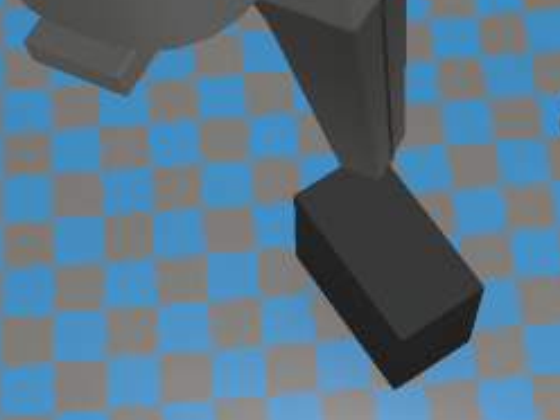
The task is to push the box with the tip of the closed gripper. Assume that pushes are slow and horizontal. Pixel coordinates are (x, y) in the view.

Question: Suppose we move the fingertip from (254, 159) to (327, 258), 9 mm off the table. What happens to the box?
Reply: It slides, and turns counterclockwise by about 10° (seen from above).

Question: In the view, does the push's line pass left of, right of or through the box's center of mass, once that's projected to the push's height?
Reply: Left of it

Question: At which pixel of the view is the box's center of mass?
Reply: (384, 270)

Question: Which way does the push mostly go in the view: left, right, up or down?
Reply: down
